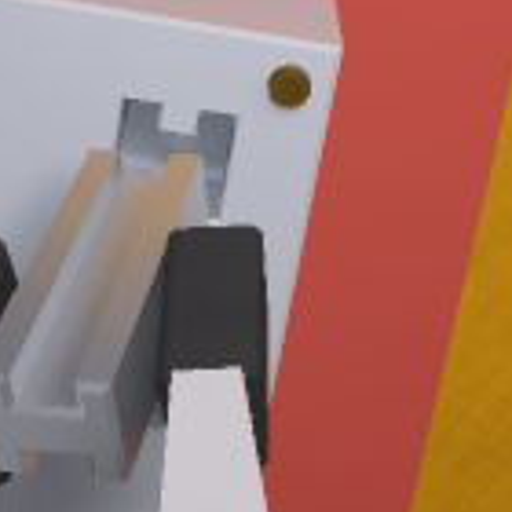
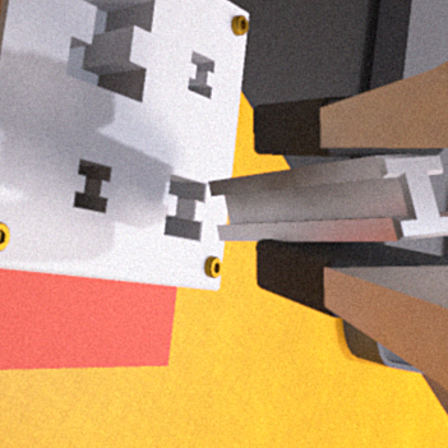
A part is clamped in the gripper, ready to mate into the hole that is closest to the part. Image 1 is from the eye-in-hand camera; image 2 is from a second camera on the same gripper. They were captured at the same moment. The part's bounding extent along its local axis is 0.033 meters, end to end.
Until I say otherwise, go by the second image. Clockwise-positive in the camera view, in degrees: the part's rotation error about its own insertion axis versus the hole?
-12°
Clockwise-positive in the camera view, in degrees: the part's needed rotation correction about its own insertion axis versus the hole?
12°
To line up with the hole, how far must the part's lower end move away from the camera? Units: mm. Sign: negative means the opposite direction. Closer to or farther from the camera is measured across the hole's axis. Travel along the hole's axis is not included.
0
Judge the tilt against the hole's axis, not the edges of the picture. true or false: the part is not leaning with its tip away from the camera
false
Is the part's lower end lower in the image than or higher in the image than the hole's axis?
Higher
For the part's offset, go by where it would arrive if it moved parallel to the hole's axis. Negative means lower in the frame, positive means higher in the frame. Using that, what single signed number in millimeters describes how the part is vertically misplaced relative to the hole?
+1 mm
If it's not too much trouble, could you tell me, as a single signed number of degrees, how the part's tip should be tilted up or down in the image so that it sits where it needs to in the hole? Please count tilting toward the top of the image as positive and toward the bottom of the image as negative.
+9°
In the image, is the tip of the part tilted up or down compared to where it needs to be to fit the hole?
down
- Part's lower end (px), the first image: [153, 192]
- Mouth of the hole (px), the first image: [170, 161]
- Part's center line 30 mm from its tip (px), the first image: [59, 410]
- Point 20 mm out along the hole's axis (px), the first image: [153, 236]
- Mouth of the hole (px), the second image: [186, 208]
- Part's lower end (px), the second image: [235, 208]
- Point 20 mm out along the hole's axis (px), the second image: [287, 219]
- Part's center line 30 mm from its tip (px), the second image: [402, 196]
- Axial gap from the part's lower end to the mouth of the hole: 10 mm
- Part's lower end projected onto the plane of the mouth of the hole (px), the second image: [187, 203]
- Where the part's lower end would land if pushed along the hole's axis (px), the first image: [162, 157]
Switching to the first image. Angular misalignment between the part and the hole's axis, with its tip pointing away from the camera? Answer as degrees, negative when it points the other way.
-18
